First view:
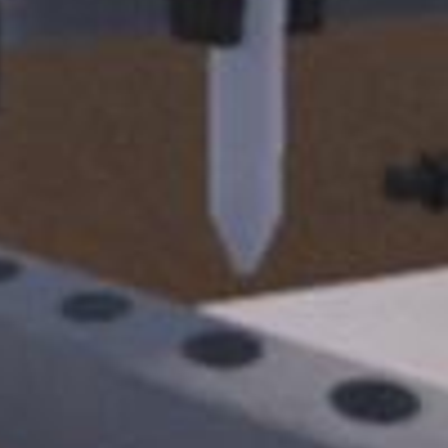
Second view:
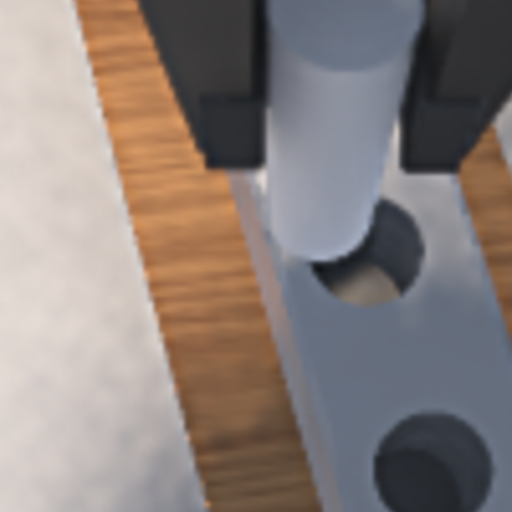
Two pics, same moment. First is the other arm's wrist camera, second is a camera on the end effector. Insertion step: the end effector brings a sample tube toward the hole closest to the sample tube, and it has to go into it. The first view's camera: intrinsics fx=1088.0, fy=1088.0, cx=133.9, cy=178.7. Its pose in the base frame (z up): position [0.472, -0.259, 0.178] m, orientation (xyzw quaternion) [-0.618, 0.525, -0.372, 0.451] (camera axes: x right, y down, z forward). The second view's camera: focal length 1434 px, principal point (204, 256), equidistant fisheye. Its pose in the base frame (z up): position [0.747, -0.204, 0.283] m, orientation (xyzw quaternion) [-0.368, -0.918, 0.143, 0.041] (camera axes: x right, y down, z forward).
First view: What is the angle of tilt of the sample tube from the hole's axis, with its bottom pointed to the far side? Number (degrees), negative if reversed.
-1
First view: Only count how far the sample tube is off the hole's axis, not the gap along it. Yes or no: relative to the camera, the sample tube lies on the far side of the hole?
Yes
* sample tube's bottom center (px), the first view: (245, 270)
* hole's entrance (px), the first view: (221, 349)
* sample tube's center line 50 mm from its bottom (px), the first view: (246, 47)
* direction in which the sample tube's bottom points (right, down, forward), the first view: [0.02, 0.96, 0.29]
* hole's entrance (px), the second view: (366, 249)
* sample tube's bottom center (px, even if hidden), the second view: (314, 236)
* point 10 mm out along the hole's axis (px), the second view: (371, 229)
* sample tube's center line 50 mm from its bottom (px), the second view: (331, 112)
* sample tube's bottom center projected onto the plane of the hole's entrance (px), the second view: (310, 266)
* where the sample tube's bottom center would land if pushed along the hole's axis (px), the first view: (243, 333)
